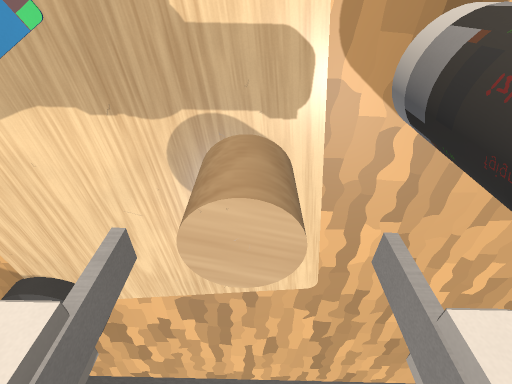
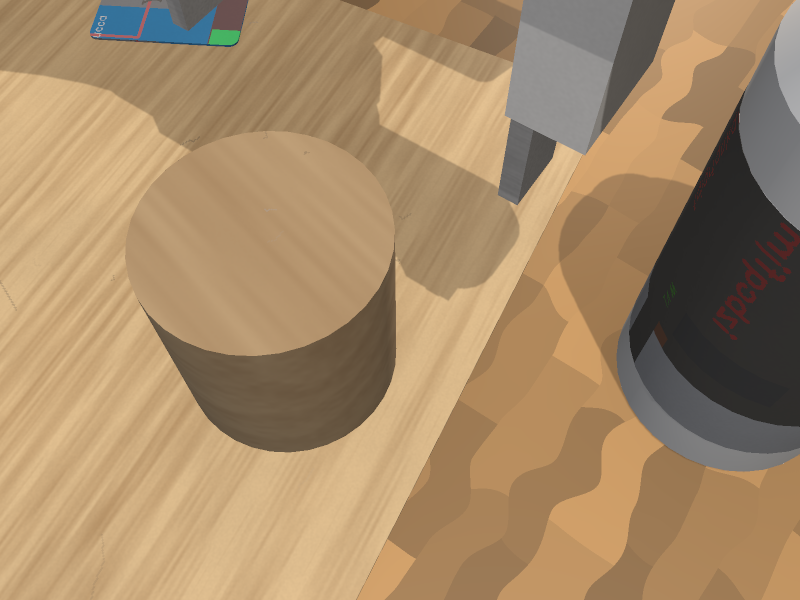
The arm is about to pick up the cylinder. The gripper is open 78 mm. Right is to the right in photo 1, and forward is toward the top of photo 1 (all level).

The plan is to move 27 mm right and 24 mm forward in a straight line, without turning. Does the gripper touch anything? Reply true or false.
true
